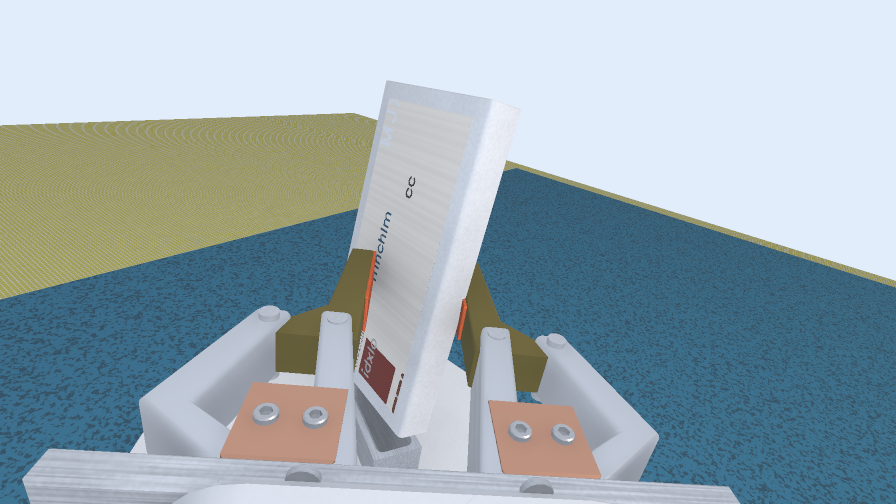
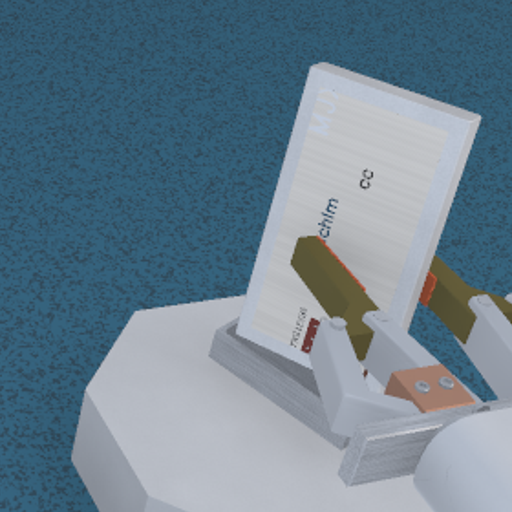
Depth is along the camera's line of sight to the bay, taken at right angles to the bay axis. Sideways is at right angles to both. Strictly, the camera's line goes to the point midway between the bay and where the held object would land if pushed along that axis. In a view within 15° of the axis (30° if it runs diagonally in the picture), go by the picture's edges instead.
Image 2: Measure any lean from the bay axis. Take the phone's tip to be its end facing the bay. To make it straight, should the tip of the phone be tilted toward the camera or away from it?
The tip should be tilted 11.3° away from the camera.

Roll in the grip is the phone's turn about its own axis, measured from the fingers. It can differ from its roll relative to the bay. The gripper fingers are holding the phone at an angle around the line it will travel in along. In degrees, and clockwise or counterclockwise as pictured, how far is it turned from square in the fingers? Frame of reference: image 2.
32.0 degrees, counterclockwise

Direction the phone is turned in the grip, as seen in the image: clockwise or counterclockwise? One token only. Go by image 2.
counterclockwise

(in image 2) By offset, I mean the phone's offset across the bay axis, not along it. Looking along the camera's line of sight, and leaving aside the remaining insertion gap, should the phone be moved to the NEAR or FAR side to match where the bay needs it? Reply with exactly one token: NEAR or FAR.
FAR

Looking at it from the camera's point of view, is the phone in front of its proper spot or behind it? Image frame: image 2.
front

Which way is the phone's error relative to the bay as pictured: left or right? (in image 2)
Right

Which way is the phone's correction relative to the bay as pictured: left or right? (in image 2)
Left

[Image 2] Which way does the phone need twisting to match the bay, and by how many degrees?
Clockwise, 8.2°
